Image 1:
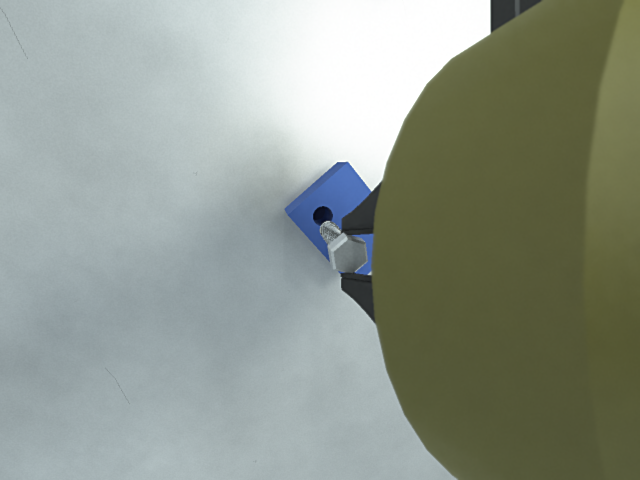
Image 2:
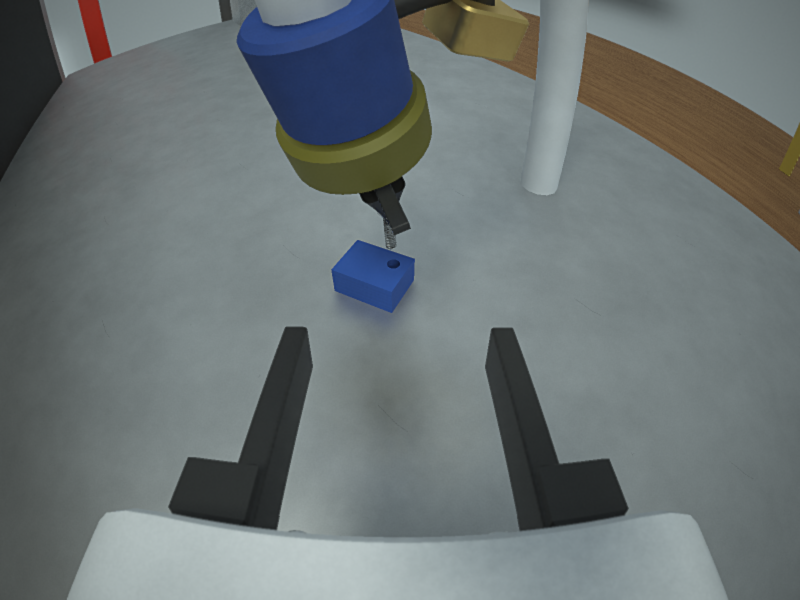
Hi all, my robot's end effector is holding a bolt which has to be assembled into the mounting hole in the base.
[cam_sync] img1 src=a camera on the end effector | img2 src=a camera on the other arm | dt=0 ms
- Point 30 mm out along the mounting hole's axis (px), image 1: [337, 227]
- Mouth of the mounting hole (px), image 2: [393, 263]
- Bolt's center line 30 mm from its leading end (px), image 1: [347, 253]
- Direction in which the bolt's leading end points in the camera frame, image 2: [0.07, 0.74, 0.67]
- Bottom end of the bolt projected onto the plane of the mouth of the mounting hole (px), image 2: [391, 260]
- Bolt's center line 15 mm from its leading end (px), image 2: [389, 228]
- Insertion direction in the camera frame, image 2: [0.00, 0.68, 0.73]
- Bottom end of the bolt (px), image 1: [328, 229]

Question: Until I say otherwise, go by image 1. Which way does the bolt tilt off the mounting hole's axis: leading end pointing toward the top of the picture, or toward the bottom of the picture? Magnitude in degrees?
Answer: Up, 6°
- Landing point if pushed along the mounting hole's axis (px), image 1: [322, 224]

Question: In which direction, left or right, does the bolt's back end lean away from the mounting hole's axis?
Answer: Right

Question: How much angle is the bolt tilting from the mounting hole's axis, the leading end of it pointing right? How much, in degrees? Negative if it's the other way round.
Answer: -2
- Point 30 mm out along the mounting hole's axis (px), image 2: [393, 231]
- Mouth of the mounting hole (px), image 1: [322, 216]
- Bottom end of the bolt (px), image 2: [391, 246]

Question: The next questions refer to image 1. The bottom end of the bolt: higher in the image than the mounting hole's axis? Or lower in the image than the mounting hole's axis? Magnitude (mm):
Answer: Lower, 3.7 mm

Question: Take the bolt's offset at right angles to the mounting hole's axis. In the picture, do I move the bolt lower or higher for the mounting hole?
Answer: Move it higher in the picture.
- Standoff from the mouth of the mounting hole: 13.8 mm

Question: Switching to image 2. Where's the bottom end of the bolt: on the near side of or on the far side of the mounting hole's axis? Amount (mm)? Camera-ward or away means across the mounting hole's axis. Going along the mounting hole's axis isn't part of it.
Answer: Far side, 3.5 mm

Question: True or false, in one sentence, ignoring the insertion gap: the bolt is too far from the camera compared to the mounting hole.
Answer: True, it is too far from the camera.
